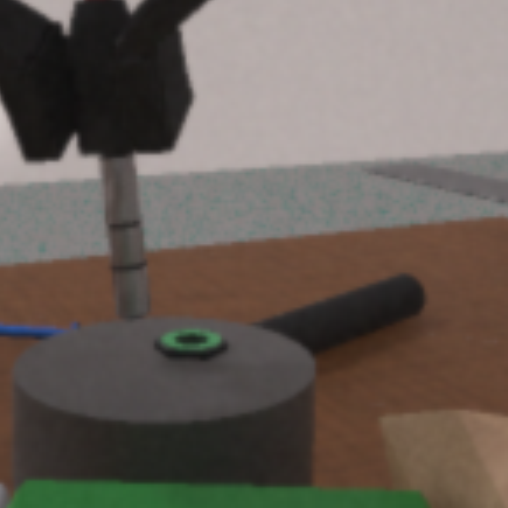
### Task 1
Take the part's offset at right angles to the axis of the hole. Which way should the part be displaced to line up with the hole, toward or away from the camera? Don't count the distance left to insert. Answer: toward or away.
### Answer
away
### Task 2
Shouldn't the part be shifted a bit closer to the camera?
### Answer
No
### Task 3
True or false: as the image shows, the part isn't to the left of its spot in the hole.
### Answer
False
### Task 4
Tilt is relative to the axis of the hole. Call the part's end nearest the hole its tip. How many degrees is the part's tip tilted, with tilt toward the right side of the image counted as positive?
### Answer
7°
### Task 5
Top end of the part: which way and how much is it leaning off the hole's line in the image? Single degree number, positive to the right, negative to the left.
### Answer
-7°
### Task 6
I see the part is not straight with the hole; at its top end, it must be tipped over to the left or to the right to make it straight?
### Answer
It must be tipped to the right.
